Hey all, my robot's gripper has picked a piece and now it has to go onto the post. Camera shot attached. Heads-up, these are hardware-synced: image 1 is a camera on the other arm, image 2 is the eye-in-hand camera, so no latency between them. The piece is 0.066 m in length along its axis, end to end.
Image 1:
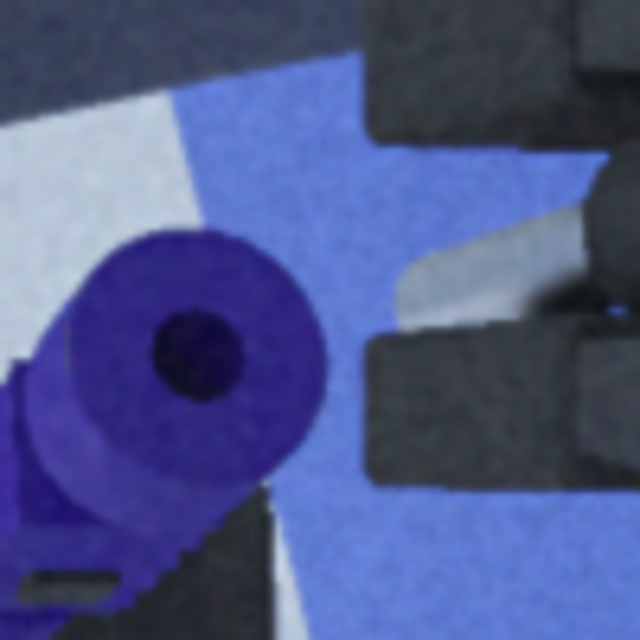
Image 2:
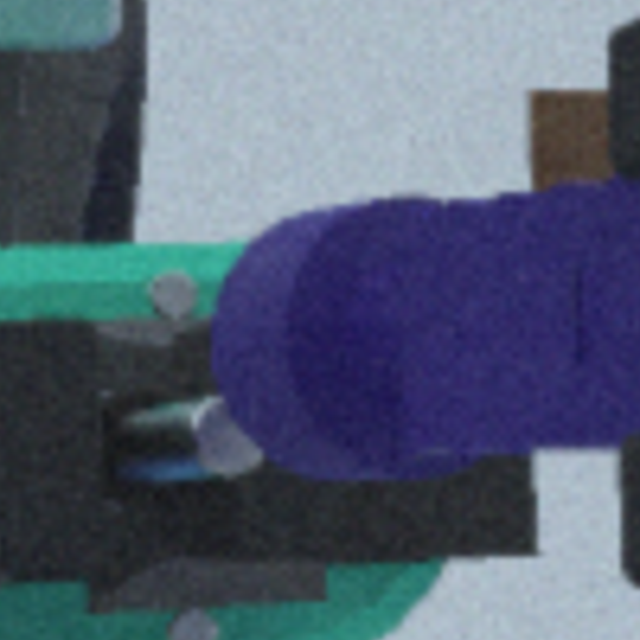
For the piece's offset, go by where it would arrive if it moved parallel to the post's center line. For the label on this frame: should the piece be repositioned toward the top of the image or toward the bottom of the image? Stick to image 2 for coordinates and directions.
Bottom
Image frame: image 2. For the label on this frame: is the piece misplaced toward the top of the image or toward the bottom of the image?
Top
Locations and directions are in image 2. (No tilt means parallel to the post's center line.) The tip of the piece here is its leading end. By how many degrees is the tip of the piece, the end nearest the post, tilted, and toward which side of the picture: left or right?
11° to the left
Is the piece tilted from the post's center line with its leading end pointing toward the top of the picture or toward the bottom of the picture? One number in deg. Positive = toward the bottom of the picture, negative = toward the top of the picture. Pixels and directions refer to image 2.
-1
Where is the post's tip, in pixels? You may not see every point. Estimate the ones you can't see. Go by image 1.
(440, 305)
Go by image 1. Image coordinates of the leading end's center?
(198, 355)
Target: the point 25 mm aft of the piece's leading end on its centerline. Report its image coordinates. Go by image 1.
(101, 459)
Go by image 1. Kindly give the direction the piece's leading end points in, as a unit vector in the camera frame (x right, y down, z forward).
[0.30, -0.25, -0.92]
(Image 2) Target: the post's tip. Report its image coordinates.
(230, 435)
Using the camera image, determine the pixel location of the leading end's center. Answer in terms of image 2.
(333, 344)
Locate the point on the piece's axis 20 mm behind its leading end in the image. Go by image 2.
(485, 330)
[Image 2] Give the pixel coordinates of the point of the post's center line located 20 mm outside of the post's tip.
(302, 424)
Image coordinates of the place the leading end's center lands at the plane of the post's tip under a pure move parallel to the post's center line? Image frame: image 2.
(223, 369)
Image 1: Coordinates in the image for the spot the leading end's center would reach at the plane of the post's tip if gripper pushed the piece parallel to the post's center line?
(360, 299)
